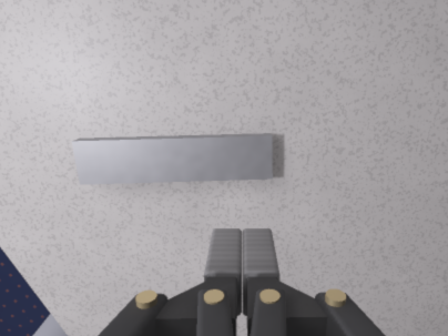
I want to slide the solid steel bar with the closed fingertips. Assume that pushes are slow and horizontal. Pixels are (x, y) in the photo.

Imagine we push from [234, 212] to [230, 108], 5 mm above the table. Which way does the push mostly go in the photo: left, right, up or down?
up

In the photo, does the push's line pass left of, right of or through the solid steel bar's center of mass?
Right of it

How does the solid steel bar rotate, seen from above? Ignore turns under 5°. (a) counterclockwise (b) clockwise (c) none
a
